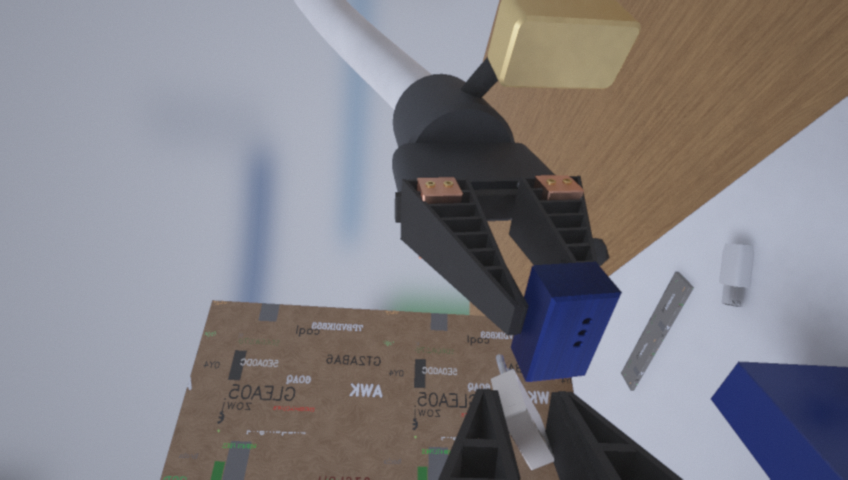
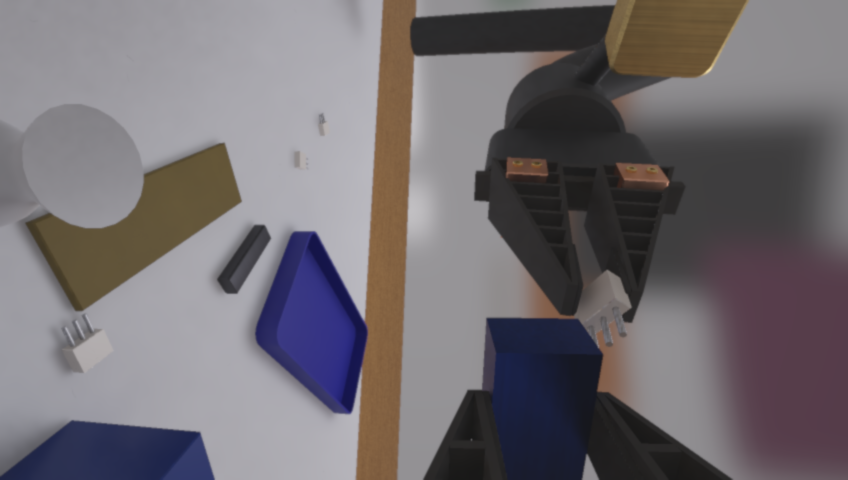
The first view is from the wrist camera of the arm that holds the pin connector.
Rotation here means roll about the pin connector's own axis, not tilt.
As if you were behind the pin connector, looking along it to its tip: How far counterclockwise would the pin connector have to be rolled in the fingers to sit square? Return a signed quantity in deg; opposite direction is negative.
-31
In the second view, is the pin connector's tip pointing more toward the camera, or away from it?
toward
